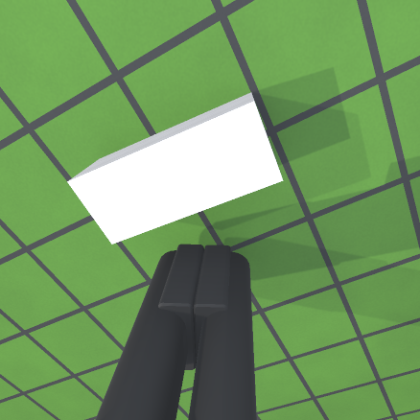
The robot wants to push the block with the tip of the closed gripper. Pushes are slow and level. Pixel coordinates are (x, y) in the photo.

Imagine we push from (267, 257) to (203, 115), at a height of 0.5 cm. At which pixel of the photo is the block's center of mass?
(181, 168)

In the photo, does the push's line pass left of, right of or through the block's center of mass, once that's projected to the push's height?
Right of it

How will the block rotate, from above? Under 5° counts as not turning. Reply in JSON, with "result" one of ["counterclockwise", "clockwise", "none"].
{"result": "counterclockwise"}
